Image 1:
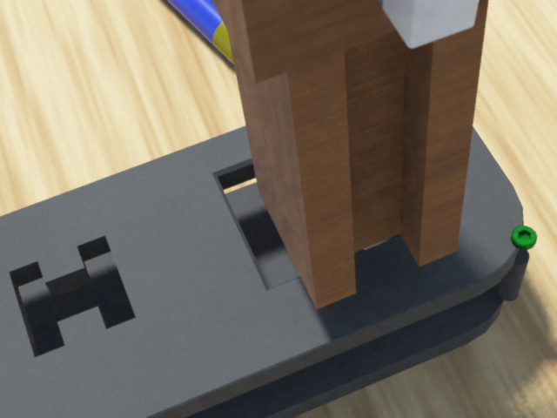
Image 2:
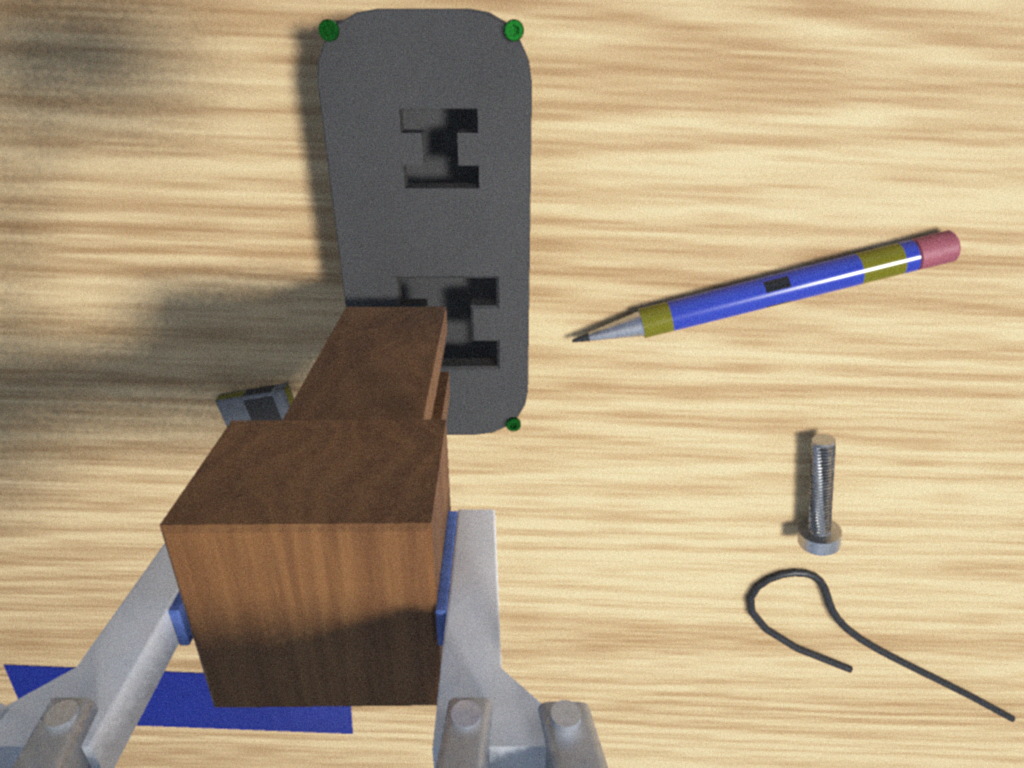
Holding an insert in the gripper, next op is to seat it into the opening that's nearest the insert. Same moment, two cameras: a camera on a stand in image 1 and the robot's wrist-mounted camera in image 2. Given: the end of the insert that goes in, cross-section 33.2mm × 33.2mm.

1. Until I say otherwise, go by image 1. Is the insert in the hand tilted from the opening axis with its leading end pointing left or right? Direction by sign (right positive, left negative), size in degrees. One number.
1
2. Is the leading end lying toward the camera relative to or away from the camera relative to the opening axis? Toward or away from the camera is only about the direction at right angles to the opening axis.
Toward
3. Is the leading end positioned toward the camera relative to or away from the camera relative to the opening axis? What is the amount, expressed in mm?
Toward, 13.0 mm
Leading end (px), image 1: (354, 220)
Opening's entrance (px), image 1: (307, 202)
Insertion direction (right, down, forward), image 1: [0.07, 0.54, 0.84]
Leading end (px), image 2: (399, 352)
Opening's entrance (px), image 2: (448, 324)
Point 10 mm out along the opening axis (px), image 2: (446, 336)
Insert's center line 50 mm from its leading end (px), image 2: (375, 427)
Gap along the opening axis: 12.0 mm
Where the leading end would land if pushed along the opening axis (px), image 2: (404, 337)
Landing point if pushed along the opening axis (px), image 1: (354, 247)
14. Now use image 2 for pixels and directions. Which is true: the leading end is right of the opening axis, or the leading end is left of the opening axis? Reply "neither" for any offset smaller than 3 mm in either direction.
Left
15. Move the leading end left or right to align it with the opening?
Right
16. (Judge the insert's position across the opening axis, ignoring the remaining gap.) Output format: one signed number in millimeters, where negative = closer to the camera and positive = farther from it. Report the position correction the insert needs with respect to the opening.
-9.3
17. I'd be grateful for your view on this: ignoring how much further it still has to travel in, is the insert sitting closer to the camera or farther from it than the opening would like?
farther
